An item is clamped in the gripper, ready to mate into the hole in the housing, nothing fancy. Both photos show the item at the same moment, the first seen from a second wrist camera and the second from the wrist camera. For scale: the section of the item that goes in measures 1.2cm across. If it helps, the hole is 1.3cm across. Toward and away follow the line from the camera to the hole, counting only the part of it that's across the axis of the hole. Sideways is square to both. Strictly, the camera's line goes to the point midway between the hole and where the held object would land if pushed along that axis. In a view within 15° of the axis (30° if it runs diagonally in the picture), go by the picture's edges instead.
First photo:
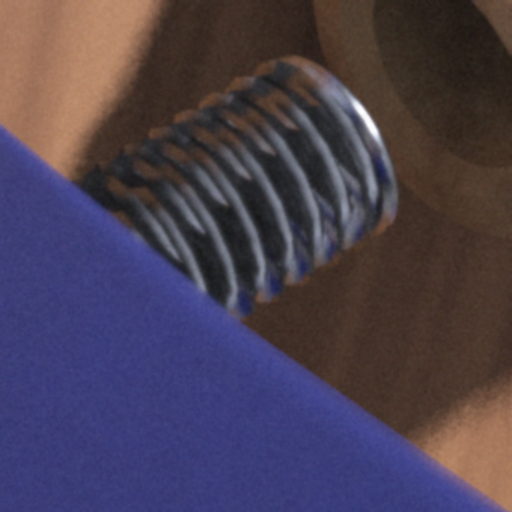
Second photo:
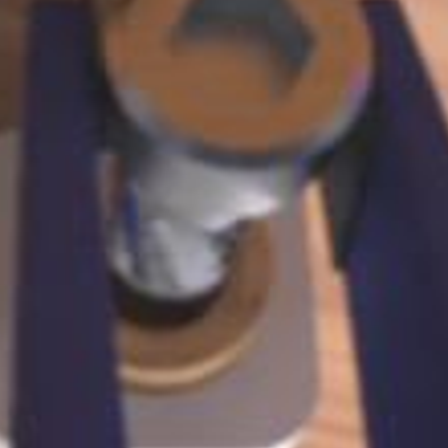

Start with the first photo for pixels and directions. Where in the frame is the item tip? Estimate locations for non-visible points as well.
(331, 143)
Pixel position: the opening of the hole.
(431, 80)
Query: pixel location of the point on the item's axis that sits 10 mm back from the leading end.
(185, 232)
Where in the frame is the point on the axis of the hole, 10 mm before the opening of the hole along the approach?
(287, 167)
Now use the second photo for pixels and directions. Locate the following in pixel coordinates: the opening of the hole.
(159, 260)
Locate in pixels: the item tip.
(168, 235)
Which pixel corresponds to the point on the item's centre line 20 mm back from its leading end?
(199, 152)
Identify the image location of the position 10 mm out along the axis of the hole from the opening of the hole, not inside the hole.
(173, 224)
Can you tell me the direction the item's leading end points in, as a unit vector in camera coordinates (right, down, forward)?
[0.01, 0.35, 0.94]
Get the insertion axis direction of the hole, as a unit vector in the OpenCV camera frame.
[0.01, 0.35, 0.94]
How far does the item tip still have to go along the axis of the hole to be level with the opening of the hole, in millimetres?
7.0 mm
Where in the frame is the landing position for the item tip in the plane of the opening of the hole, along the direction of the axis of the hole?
(158, 261)
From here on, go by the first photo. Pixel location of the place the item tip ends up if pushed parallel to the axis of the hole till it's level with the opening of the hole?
(432, 82)
